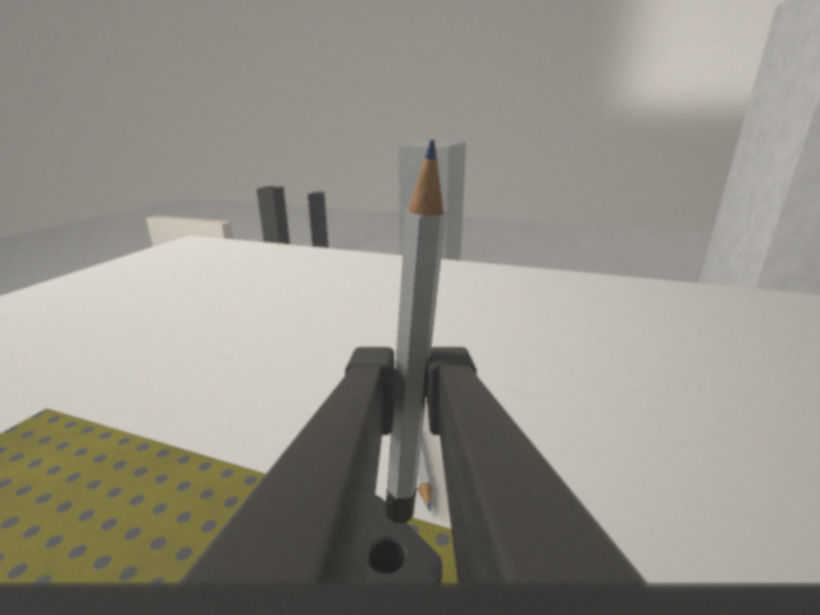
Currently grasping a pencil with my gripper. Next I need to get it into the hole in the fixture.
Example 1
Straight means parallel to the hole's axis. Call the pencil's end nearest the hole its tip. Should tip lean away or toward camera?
toward
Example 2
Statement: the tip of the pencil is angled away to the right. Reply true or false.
false
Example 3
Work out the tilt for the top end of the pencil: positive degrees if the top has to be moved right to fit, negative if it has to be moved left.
-4°
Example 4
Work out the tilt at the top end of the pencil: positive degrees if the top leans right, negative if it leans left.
+4°
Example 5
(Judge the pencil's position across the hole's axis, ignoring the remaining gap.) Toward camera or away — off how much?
1.6 mm toward the camera.
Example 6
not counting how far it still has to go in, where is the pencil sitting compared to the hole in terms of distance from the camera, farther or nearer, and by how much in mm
nearer, 1.6 mm
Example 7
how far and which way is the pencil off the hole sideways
4.3 mm right
